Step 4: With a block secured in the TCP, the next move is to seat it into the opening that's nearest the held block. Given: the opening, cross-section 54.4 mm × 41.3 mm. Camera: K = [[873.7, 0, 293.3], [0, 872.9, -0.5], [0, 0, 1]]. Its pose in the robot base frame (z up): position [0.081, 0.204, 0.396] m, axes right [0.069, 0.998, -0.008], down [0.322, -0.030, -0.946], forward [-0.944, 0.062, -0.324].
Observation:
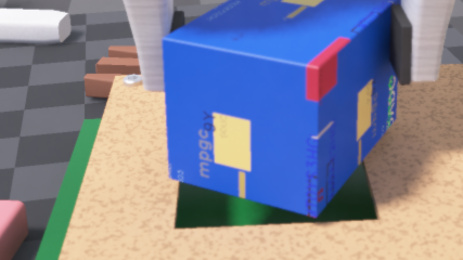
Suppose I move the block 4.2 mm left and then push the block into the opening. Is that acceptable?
No. Twist the block 29° counterclockwise, as seen from its back end. Then make that move, and guide it straight in.

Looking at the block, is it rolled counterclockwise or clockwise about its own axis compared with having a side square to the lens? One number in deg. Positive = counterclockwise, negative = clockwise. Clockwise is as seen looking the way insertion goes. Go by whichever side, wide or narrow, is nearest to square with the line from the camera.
-26

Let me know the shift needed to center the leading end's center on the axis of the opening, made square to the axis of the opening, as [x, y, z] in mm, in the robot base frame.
[-0.7, -4.1, 0.0]

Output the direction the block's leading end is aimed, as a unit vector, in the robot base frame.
[0.00, -0.01, -1.00]

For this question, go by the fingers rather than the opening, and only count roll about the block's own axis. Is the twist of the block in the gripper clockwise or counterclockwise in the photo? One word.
clockwise

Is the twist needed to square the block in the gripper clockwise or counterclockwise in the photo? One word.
counterclockwise

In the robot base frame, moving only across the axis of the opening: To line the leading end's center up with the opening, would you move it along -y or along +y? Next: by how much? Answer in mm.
4.1 mm -y

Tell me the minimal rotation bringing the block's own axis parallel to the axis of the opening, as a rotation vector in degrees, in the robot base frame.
[1, 0, 0]
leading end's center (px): (289, 147)
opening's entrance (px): (271, 157)
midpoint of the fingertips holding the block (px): (290, 77)
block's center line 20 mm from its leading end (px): (290, 66)
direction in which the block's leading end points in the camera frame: [0.00, 0.95, 0.32]
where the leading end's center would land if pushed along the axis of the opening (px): (290, 158)
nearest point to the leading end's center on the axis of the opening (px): (271, 147)
